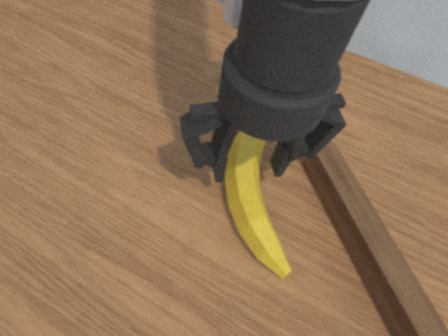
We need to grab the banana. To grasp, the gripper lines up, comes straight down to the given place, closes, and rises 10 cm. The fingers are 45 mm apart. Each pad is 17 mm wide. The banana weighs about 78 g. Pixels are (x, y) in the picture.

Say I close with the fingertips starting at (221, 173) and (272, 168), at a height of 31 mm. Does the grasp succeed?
No
